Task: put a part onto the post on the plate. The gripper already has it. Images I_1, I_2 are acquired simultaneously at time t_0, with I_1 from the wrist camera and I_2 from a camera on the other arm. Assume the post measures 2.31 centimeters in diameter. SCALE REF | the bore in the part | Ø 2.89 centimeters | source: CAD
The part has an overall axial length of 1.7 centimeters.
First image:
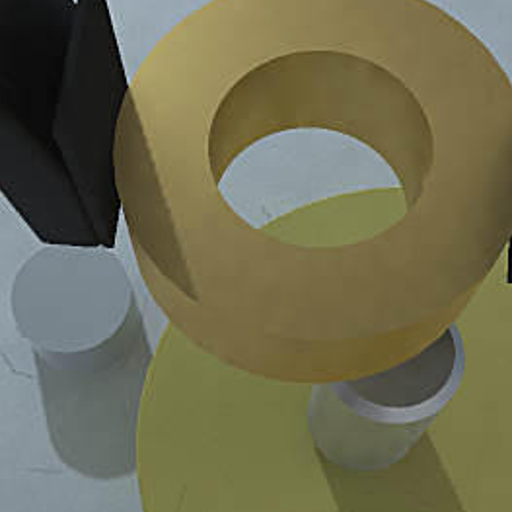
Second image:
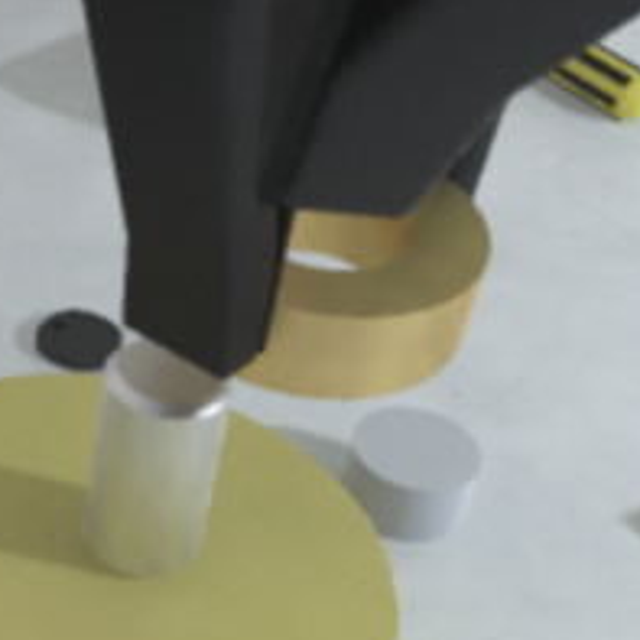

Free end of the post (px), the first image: [395, 350]
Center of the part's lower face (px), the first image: [309, 212]
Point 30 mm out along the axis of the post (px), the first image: [433, 270]
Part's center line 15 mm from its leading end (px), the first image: [318, 154]
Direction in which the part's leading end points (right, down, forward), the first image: [0.03, 0.27, 0.96]
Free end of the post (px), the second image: [170, 369]
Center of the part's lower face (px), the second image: [306, 300]
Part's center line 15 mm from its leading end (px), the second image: [324, 228]
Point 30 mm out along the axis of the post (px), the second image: [195, 228]
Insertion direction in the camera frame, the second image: [-0.03, 0.73, 0.68]
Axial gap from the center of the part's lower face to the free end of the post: 15 mm
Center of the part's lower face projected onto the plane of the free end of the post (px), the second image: [289, 368]
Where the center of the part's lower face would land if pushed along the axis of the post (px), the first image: [303, 257]
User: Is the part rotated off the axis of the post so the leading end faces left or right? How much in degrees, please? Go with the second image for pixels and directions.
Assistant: 0 deg
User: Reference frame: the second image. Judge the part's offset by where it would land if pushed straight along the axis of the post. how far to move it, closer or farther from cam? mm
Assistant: closer, 7 mm
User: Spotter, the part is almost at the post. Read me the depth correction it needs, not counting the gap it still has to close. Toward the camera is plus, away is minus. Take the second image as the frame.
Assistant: +7 mm
